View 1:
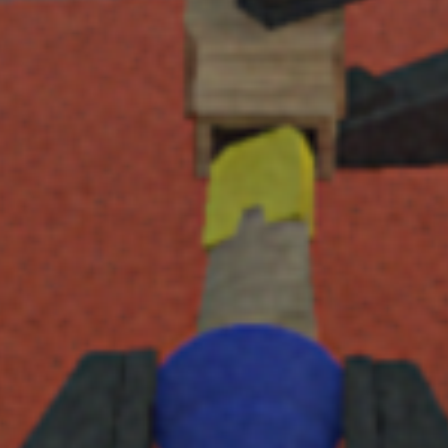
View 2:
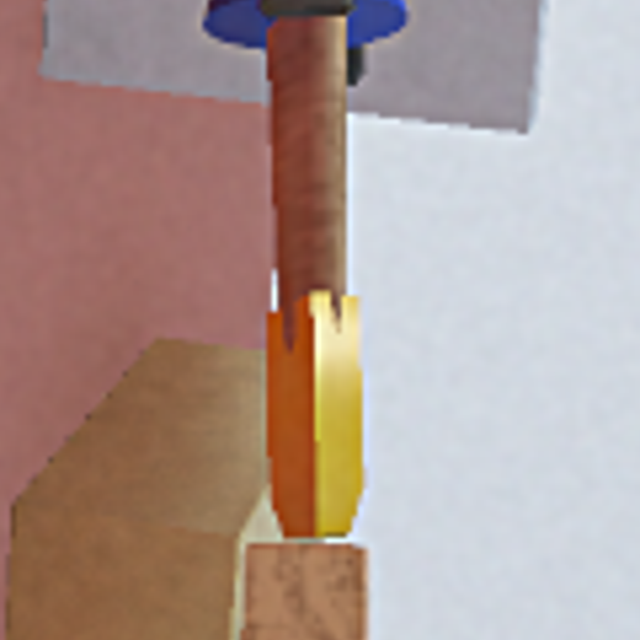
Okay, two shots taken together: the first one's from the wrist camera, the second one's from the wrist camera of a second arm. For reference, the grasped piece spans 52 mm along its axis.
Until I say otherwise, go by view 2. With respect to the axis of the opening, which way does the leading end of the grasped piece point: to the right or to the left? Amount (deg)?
right, 3°
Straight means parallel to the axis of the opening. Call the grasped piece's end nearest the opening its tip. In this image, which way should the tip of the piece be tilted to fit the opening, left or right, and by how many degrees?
Left, 3 degrees
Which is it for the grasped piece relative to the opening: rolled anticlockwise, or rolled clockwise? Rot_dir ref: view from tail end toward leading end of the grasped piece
anticlockwise
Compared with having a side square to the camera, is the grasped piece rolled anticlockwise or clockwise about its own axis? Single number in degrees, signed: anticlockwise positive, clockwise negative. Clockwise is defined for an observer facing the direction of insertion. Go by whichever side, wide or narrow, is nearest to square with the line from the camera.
21
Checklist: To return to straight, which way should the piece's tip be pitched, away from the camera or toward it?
The tip should be pitched 2° away from the camera.
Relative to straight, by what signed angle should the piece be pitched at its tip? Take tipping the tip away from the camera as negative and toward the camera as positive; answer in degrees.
-2°
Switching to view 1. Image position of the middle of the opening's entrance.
(264, 147)
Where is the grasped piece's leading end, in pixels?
(263, 145)
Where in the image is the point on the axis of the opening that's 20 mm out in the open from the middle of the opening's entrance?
(263, 280)
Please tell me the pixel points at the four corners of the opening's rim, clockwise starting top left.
(209, 125), (318, 126), (317, 169), (209, 168)
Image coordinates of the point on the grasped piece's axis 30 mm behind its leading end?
(250, 379)
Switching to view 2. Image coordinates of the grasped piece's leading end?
(316, 538)
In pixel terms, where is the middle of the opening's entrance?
(311, 543)
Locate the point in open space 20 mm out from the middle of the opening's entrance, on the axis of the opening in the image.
(319, 215)
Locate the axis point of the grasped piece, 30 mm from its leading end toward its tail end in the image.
(306, 60)
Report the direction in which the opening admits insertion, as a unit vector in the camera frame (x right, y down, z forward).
[-0.02, 0.97, -0.25]
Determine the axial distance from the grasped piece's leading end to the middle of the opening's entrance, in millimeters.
0.3 mm
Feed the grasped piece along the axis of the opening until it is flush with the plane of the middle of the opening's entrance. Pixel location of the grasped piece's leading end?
(316, 543)
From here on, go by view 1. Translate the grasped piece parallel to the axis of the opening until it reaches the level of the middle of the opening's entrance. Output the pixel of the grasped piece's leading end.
(263, 144)
